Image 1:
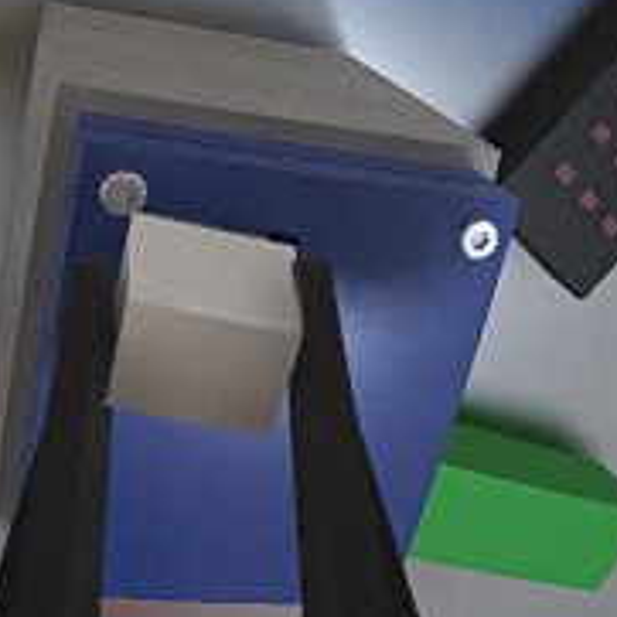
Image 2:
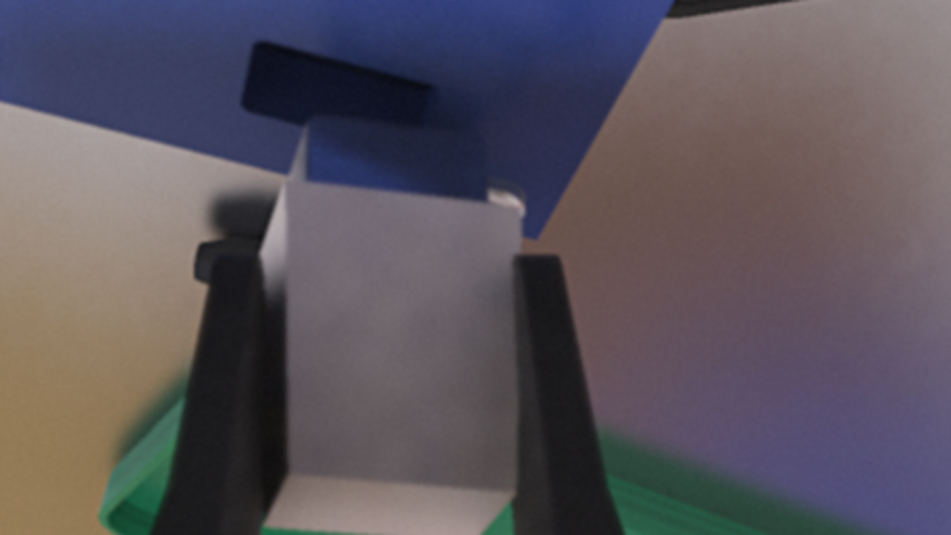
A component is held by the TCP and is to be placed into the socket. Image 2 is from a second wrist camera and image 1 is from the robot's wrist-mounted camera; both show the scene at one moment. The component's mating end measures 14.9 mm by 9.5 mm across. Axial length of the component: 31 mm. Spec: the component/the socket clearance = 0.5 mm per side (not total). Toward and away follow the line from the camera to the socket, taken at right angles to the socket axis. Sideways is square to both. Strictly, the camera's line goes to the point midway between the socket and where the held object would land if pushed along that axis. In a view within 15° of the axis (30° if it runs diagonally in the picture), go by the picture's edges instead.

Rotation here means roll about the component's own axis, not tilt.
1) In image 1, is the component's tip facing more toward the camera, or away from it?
away
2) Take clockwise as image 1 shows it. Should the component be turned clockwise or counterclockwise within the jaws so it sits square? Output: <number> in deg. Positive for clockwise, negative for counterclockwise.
-13
